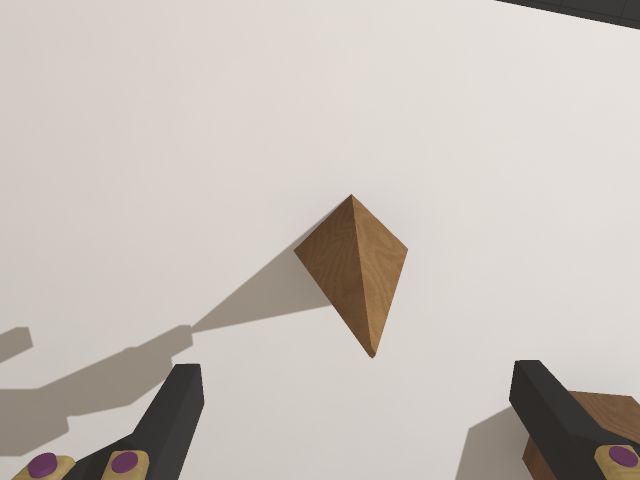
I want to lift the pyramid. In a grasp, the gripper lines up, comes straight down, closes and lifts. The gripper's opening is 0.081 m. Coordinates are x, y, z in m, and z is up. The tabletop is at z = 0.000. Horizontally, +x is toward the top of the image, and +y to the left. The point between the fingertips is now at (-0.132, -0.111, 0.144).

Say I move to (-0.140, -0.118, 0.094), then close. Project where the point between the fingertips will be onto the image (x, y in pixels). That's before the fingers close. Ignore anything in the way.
(365, 315)

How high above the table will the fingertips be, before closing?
0.094 m

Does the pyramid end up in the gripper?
No
